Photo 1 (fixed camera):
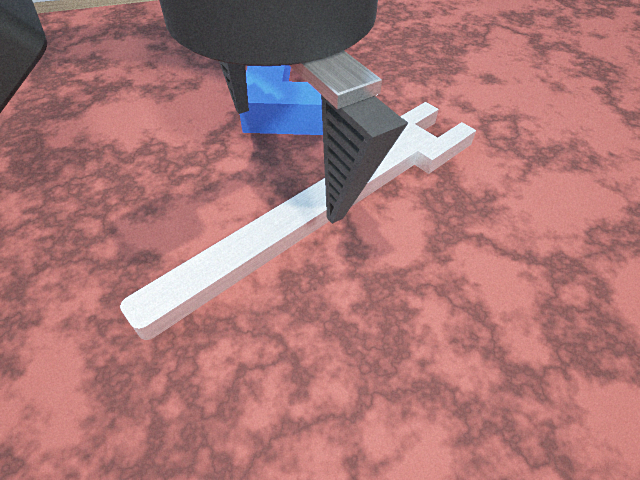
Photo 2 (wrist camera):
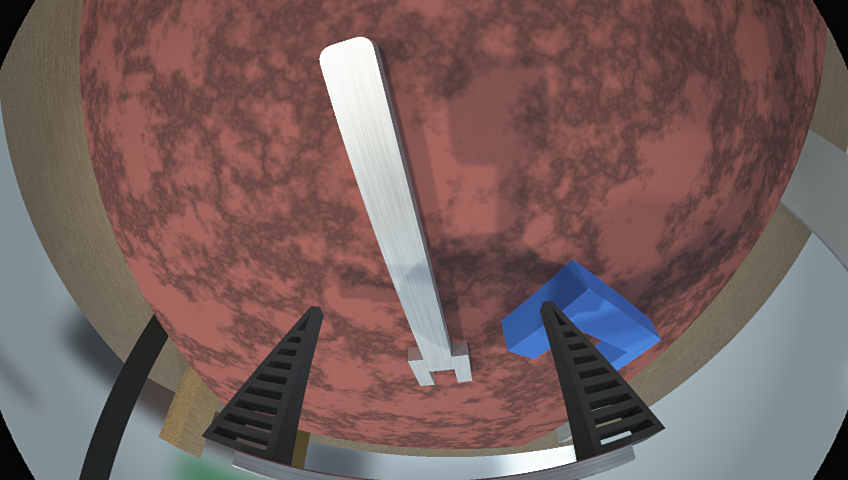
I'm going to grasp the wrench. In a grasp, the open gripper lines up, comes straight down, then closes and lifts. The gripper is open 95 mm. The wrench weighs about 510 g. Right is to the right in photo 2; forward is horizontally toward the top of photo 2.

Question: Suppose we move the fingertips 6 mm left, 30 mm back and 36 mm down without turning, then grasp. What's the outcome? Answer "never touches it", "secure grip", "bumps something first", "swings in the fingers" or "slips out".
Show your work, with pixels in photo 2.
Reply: Open fingertips: [339, 296] and [500, 293]
Their height above the table: 6 mm
Way in: clear.
The fingers overlap it by 5 mm from their tips.
Width at the pads: 21 mm
Once gripped, the pads press on it about 10° from head-on.
Weight: about 510 g
Center of mass: [419, 295], 1 mm horizontally from the middle of where it's gripped
The pads can hold that.
Answer: secure grip
